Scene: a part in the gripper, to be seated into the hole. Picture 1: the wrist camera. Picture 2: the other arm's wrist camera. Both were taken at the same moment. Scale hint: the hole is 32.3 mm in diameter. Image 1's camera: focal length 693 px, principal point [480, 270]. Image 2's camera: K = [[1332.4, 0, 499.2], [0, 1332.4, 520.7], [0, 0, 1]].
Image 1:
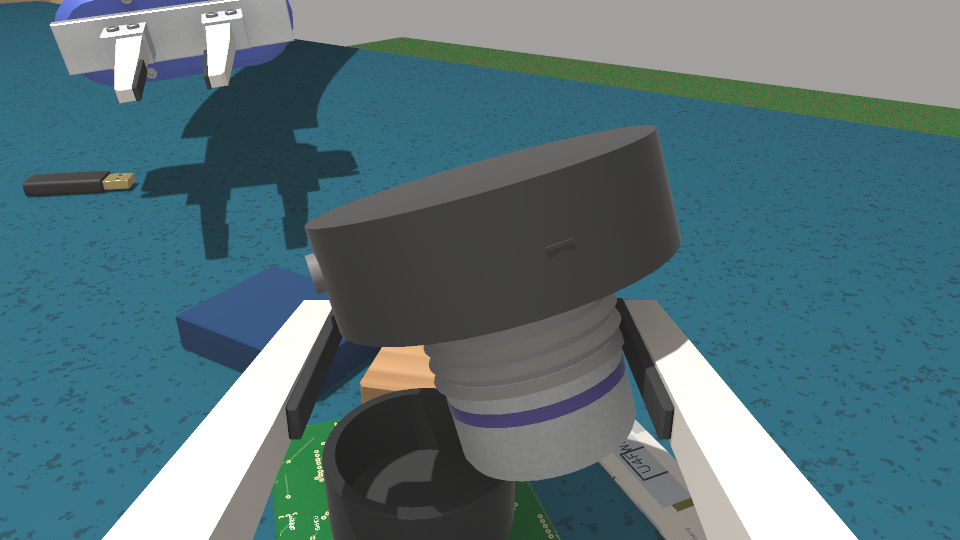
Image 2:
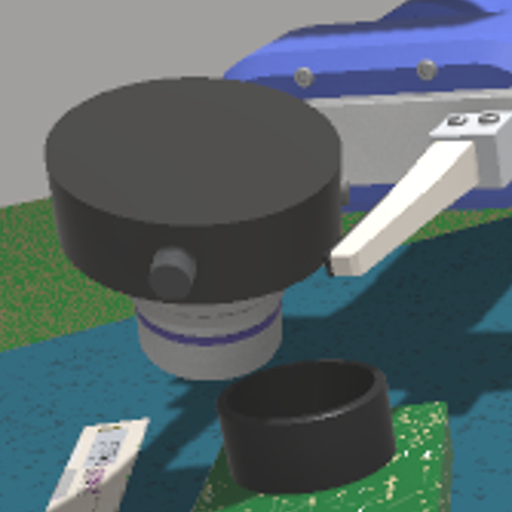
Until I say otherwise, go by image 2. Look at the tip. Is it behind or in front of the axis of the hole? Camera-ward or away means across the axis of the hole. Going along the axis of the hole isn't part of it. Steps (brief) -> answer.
Image 2: tip at [211, 338], hole at [301, 389]
Image 1: tip at [550, 433], hole at [419, 444]
Let g be the gap along the axis, d the offset away from image 2's camera, and s the offset to the right in image 2
s ≈ -16.9 mm
In image 2 it looks 14.3 mm out along the axis: 0.94 g + 0.34 d + 0.01 s = 14.3
In image 1 it looks 0.2 mm out along the axis: 0.76 g - 0.59 d - 0.27 s = 0.2
Solving: g = 8.7 mm, d = 18.6 mm
Answer: Behind

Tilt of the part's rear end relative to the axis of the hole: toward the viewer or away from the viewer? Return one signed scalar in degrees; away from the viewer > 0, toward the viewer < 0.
-20

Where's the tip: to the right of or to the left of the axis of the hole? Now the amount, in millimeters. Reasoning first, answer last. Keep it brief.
Tip at [211, 338], hole at [301, 389]
Gap along the axis ≈ 8.6 mm
Pushed straight in, it lands at [219, 374]
Its miss has a component of 77.2 px to the left
Scale that way ≈ 4.56 px/mm
Offset = 77.2 / 4.56 = 16.9 mm
Answer: Left, 16.9 mm

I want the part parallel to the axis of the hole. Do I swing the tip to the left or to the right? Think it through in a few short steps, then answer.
Tip at [211, 338]
30 mm back along its center line: [202, 222]
If it were straight, that would be at [183, 205]
The difference has a component of 15.9 px to the right
At about 4.81 px/mm, that's 15.9 / 4.81 = 3.3 mm
Its rear end leans asin(3.3 / 30) = 6° that way, so its tip points to the left
Answer: Right

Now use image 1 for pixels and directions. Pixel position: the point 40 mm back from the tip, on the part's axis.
[490, 219]

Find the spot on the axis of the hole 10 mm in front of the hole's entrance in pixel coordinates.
[417, 402]

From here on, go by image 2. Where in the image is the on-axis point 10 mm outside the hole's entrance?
[293, 345]

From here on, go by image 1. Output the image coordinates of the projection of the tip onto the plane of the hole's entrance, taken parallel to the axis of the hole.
[548, 470]

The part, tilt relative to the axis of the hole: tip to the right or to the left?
Right

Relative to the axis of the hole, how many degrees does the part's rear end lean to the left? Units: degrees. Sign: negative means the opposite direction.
16
